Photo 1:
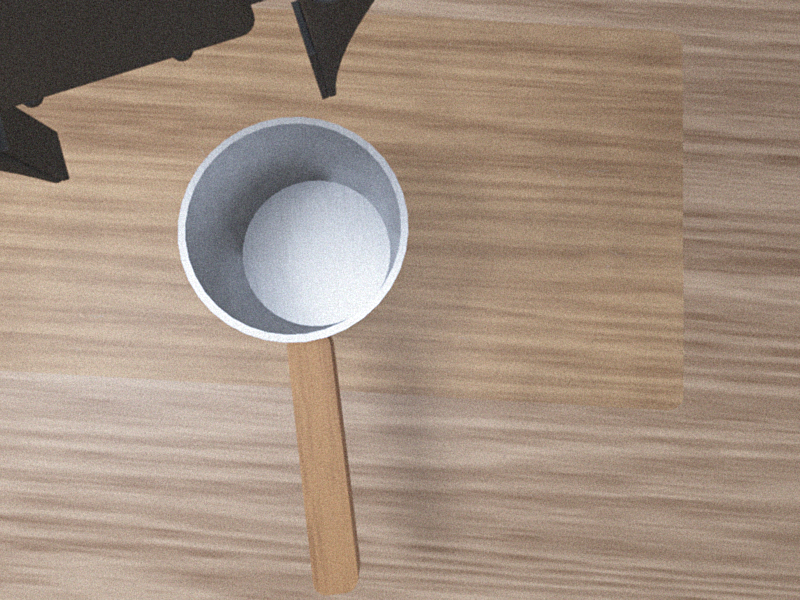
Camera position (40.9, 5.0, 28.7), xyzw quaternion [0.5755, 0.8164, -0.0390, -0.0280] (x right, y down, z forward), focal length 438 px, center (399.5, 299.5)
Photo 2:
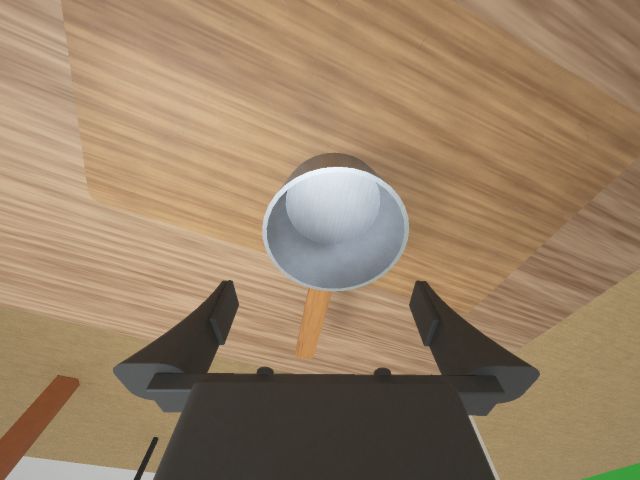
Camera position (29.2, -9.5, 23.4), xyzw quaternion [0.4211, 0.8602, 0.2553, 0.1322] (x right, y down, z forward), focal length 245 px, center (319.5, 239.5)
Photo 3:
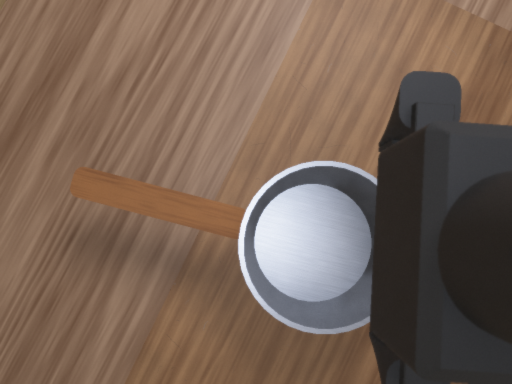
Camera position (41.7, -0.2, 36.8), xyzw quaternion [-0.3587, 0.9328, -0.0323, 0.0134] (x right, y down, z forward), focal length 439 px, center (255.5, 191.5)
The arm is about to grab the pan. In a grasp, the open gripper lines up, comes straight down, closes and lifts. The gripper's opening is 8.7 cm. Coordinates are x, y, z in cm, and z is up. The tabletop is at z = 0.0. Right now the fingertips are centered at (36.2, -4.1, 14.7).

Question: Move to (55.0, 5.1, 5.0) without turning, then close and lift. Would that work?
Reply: No.

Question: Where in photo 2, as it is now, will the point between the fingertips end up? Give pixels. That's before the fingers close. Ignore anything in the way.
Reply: (289, 351)

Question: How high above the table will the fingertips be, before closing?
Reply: 5.0 cm

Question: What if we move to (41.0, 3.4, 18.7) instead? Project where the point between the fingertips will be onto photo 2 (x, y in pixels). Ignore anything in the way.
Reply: (376, 456)

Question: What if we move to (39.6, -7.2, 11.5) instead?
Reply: (249, 263)

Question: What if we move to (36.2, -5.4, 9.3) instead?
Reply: (308, 224)

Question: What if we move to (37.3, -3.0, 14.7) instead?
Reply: (326, 313)
